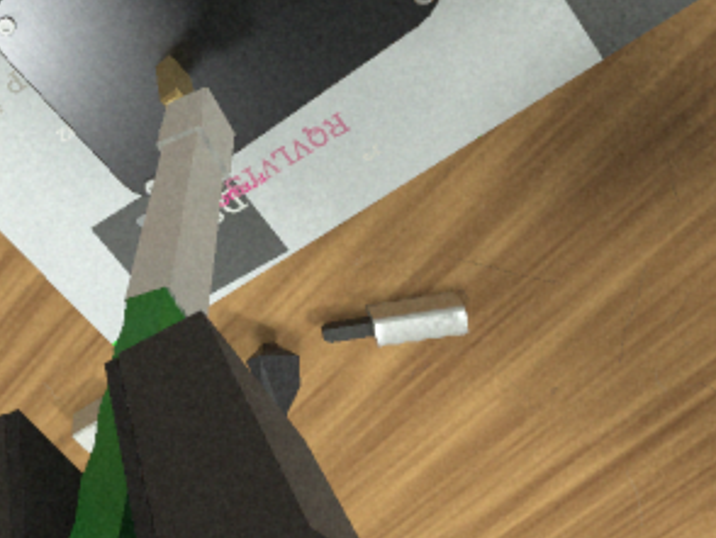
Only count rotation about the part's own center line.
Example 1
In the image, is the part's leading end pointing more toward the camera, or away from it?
away
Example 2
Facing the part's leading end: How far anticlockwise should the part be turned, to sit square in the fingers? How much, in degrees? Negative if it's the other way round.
-3
